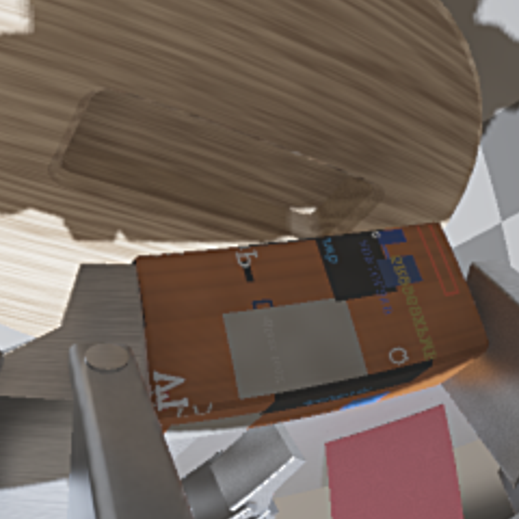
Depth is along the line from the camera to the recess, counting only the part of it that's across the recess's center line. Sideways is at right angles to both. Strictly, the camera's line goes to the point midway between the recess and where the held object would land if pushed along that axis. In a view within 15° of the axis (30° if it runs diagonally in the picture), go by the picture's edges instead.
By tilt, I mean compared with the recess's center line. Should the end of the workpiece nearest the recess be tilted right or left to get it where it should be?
right
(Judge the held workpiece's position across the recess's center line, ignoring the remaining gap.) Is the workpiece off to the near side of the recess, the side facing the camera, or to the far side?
far
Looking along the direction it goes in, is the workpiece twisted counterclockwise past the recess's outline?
Yes.
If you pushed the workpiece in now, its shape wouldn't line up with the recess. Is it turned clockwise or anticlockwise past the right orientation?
It's turned anticlockwise past it.
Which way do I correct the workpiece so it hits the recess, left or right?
left
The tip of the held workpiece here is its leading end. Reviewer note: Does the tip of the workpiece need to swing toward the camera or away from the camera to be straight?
The tip needs to swing 7° away from the camera.
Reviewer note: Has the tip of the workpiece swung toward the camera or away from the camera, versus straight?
The tip has swung 7° toward the camera.
